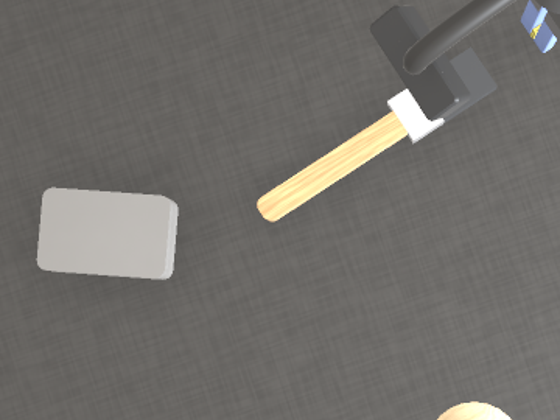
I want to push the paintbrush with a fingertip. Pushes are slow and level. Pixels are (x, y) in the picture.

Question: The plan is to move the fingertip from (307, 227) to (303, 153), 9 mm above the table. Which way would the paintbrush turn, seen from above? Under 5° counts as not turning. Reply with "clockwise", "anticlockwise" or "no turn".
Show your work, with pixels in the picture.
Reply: In the picture, it goes mostly up.
The center of mass is at (389, 130).
The push's line passes left of the center of mass.
Pushing up, left of the center of mass, turns it clockwise.
Answer: clockwise
